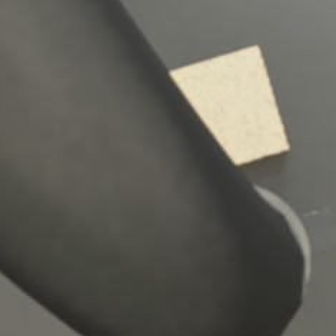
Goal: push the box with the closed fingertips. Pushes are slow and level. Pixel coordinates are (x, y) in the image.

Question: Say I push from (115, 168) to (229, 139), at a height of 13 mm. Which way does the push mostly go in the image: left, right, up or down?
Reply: right

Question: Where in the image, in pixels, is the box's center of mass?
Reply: (224, 113)

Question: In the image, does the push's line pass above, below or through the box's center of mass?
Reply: Below it

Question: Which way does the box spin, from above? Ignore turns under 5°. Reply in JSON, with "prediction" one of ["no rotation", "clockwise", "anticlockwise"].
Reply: {"prediction": "anticlockwise"}
